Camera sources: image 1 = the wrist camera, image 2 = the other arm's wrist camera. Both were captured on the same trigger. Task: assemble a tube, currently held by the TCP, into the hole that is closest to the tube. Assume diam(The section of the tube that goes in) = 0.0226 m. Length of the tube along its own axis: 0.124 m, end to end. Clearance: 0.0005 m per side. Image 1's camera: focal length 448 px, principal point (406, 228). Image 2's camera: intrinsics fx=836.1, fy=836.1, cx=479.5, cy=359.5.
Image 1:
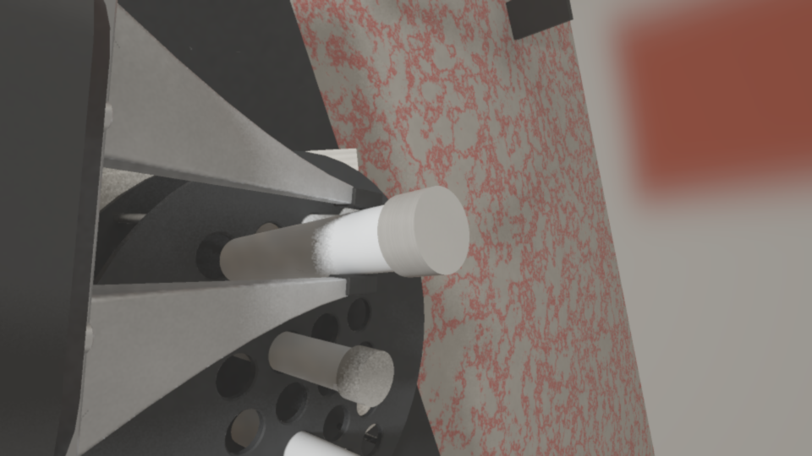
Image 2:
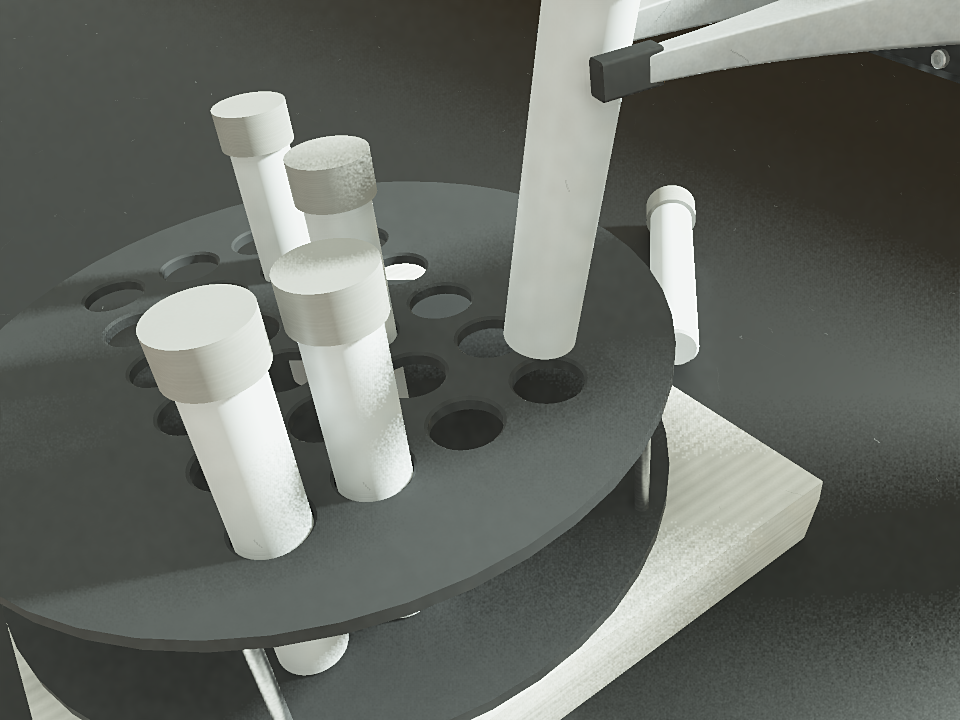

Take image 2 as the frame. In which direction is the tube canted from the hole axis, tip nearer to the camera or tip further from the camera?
further
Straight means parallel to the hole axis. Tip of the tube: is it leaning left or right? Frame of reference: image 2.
Left.
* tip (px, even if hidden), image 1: (241, 260)
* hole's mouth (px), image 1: (219, 256)
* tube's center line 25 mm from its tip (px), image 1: (268, 256)
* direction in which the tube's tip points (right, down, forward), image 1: [-0.74, 0.12, 0.67]
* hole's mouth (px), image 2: (547, 378)
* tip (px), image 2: (539, 337)
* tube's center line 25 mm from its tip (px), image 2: (549, 272)
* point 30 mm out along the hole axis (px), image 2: (543, 300)
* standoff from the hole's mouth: 16.3 mm
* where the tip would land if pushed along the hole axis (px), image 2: (541, 378)
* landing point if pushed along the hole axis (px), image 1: (222, 258)
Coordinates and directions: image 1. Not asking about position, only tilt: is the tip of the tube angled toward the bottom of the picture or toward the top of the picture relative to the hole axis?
down
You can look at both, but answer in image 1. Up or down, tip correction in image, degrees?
Up 7.7°
